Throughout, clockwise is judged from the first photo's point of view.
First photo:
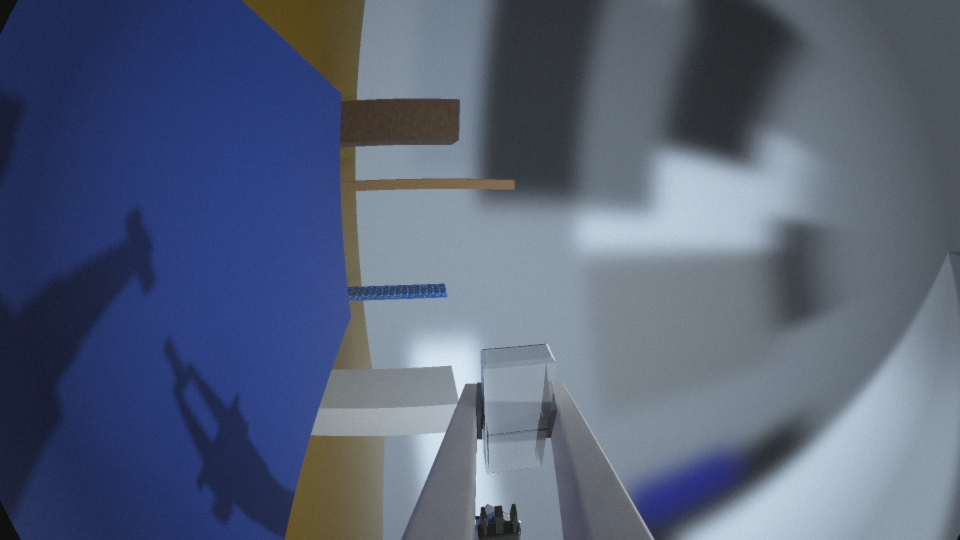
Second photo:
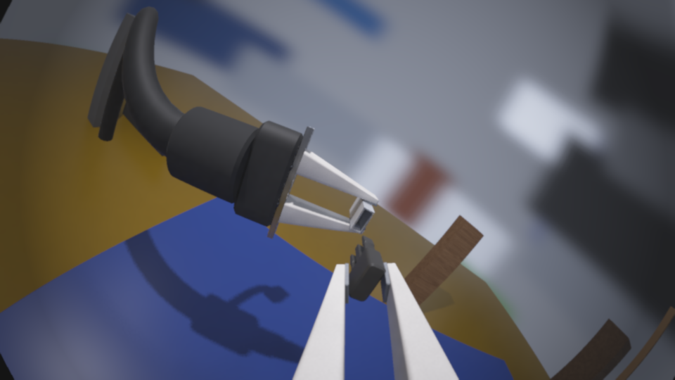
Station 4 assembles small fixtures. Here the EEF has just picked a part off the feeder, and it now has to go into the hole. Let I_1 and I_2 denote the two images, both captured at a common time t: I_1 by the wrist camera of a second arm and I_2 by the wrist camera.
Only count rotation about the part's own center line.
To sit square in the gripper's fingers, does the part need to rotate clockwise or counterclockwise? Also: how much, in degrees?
clockwise, 28.6°
